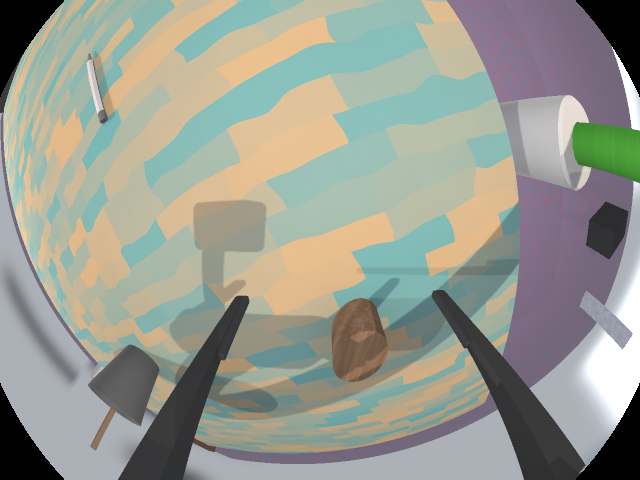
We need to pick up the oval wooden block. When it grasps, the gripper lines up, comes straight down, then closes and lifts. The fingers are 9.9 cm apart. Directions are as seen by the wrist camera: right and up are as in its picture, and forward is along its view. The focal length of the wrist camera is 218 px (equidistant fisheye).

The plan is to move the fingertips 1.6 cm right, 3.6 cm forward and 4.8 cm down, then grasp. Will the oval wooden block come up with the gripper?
Yes
